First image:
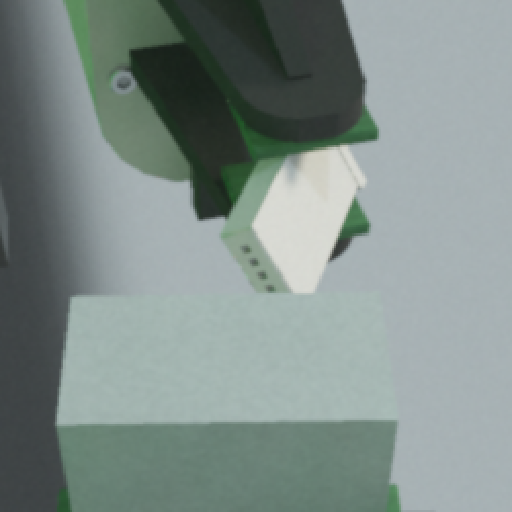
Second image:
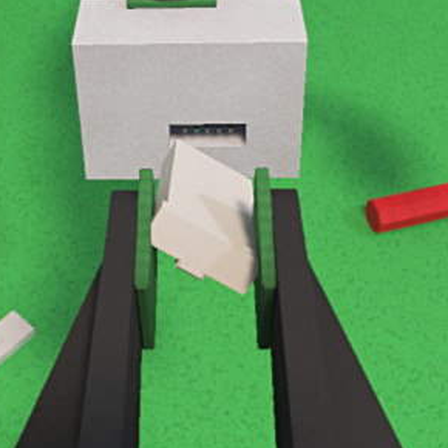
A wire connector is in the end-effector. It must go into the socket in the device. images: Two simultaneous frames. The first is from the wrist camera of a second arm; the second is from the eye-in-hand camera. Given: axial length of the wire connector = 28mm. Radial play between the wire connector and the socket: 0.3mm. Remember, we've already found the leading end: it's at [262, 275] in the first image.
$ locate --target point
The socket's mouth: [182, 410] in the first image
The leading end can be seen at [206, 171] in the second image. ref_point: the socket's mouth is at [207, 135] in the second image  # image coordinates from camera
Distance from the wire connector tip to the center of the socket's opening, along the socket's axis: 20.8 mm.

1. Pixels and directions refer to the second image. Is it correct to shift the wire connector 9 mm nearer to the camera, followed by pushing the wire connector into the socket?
No. That move goes the wrong way. Swing the wire connector's tail end 19° further from the camera, pivoting on its leading end. Roll it 31° anticlockwise, as seen from its tail end. Move the wire connector 9 mm further from the camera. Then guide it straight in.

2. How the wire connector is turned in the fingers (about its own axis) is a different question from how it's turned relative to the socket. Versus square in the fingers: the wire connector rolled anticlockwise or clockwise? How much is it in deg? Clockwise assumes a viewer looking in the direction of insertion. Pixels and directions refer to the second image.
31° clockwise
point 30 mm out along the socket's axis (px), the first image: [185, 223]
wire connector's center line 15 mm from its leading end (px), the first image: [297, 199]
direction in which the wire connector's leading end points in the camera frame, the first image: [-0.32, 0.67, -0.67]
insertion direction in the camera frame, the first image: [0.00, 0.72, -0.69]
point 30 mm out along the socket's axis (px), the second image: [210, 257]
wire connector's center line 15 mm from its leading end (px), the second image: [205, 209]
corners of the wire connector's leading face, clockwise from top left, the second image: [177, 138], [251, 179], [236, 203], [162, 162]
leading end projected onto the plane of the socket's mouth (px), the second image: [205, 93]
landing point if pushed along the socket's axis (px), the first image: [268, 410]

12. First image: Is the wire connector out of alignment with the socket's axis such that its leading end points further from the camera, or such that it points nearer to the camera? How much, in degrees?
1° nearer
